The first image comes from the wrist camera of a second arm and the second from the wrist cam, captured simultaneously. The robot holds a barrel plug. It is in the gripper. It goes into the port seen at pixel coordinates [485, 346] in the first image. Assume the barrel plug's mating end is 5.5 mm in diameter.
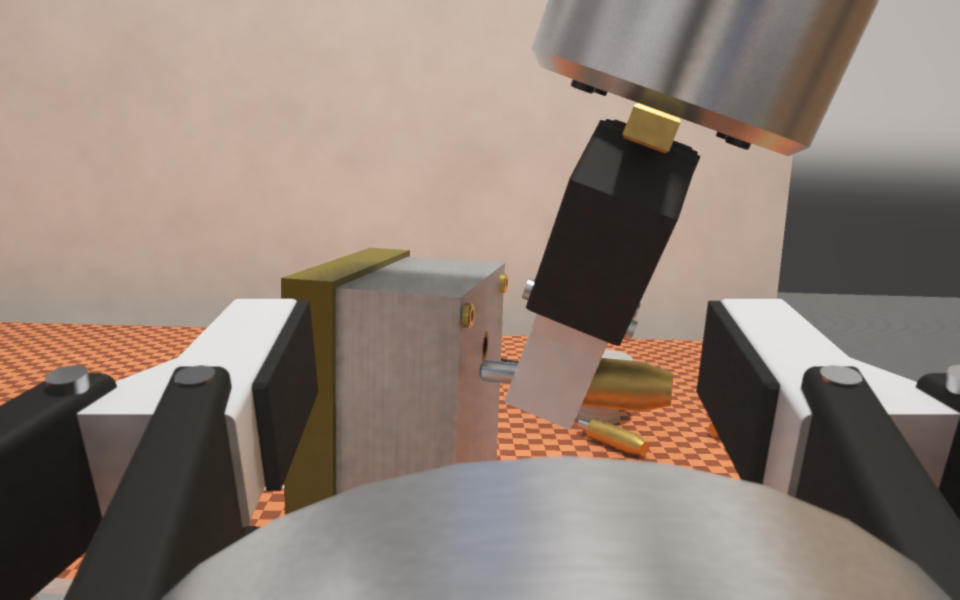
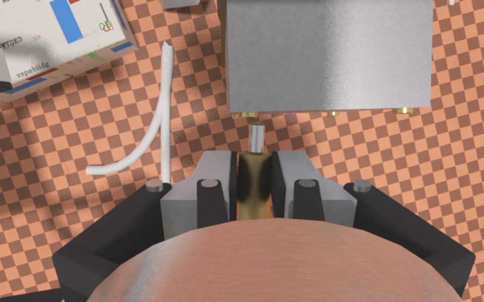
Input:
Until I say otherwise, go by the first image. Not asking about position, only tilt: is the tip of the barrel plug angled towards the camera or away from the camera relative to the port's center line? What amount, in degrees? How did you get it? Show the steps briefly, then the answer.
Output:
If it were straight, the barrel plug would be seen about 79° from end-on
It's seen about 74° from end-on
Its rear end leans 79 - 74 = 5° towards the camera, so its tip points away from the camera
Answer: away, 5°

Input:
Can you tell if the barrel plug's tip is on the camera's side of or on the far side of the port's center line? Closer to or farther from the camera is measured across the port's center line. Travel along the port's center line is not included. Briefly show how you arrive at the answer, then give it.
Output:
The first image: tip at [481, 370], port at [485, 346]
The second image: tip at [257, 123], port at [320, 110]
Let g be the gap along the axis, d the offset away from the first image's camera, and s the offset downward in the first image
s ≈ 6.5 mm
In the first image it looks -0.4 mm out along the axis: 0.98 g + 0.19 d = -0.4
In the second image it looks -22.0 mm across the axis (right is positive): 0.84 d - 0.54 s = -22.0
Solving: g = 3.9 mm, d = -22.0 mm
Answer: camera's side

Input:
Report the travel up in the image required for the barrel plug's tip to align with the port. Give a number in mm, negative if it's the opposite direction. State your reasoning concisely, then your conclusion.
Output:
Tip at [481, 370], port at [485, 346]
Gap along the axis ≈ 3.7 mm
Pushed straight in, it lands at [467, 369]
Its miss has a component of 24.0 px down in the image
Scale that way ≈ 3.71 px/mm
Offset = 24.0 / 3.71 = 6.5 mm
Answer: 6.5
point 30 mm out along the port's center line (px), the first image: [591, 355]
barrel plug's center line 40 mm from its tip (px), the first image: [640, 386]
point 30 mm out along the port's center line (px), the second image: [321, 193]
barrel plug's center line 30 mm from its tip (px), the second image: [252, 206]
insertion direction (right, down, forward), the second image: [-0.03, -0.99, -0.10]
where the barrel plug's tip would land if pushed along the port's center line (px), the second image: [257, 112]

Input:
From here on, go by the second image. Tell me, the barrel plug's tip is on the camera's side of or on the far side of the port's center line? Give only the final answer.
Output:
camera's side
